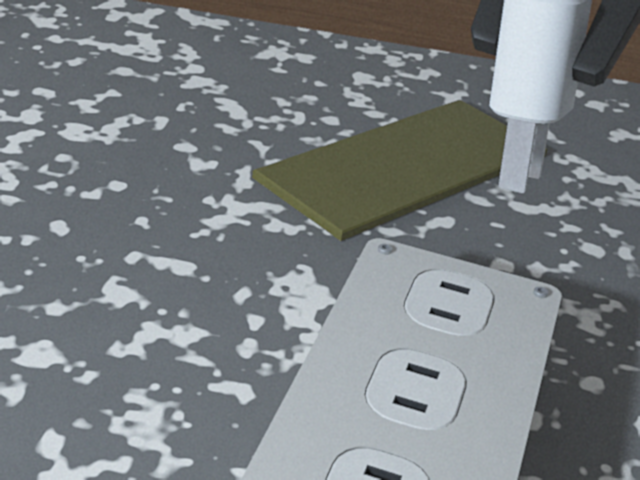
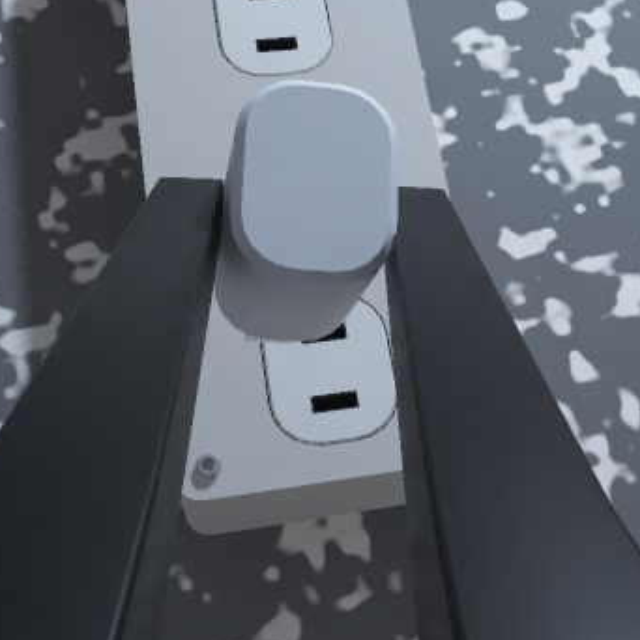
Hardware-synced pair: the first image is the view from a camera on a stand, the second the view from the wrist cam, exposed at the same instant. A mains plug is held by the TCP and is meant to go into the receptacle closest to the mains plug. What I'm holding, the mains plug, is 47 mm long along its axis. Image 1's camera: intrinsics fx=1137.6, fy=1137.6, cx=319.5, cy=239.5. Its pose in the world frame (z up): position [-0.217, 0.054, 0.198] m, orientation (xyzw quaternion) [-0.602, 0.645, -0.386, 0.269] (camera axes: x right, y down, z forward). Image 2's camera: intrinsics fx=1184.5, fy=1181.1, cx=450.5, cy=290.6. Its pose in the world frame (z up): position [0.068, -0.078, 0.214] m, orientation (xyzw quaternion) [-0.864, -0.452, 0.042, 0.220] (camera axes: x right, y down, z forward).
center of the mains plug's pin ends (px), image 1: (519, 182)
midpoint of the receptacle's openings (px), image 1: (449, 300)
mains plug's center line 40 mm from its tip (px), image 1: (545, 18)
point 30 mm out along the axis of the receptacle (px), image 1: (472, 204)
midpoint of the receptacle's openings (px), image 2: (329, 367)
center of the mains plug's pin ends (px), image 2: (270, 293)
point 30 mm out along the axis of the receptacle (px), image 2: (335, 294)
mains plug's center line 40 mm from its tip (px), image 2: (309, 197)
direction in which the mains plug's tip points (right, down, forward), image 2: [-0.25, 0.26, 0.93]
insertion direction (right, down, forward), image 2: [-0.13, 0.42, 0.90]
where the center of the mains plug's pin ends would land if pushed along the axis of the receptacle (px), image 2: (272, 387)
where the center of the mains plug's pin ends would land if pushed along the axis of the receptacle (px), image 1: (488, 306)
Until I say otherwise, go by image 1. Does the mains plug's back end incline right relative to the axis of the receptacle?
no
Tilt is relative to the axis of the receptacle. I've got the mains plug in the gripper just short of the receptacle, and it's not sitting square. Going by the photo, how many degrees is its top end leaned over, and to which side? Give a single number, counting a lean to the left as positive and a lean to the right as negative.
5°
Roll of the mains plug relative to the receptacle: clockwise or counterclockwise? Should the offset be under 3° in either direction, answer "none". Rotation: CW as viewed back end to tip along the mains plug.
clockwise
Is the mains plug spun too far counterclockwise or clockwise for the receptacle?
Clockwise
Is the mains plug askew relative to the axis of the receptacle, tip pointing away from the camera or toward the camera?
toward
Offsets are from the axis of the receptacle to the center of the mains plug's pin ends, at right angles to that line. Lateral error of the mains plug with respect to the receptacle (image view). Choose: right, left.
Right
